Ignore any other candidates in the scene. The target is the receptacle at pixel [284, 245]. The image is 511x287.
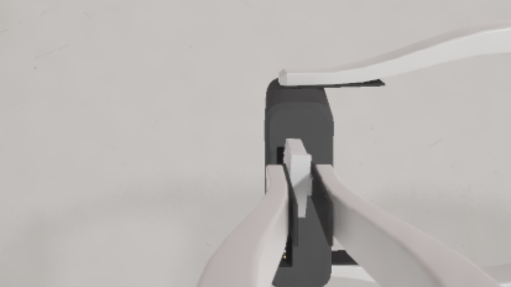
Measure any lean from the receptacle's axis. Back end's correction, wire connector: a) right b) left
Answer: b
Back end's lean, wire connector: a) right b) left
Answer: a
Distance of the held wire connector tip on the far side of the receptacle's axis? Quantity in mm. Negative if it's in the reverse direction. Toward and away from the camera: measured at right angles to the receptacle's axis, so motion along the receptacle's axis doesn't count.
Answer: -32.5
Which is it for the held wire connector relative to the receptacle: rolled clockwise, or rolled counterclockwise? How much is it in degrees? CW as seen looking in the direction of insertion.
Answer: clockwise, 5.8°
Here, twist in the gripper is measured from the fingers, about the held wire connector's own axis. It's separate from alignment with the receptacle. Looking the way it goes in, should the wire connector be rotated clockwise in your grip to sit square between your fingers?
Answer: No
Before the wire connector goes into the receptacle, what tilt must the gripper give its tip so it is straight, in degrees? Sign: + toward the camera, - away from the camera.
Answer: +5.4°
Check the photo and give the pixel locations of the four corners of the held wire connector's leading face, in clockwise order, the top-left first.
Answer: (285, 137), (301, 139), (296, 188), (281, 187)
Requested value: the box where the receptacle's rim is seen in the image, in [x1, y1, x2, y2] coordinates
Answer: [276, 223, 292, 267]
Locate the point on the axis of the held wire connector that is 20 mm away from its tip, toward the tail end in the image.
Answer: (297, 182)
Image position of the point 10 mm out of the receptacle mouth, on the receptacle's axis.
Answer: (285, 260)
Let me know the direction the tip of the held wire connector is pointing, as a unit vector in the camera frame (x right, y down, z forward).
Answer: [0.02, -0.13, 0.99]
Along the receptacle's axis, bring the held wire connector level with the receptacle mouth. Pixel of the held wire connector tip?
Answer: (290, 150)
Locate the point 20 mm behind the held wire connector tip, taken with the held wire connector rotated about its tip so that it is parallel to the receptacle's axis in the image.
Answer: (292, 189)
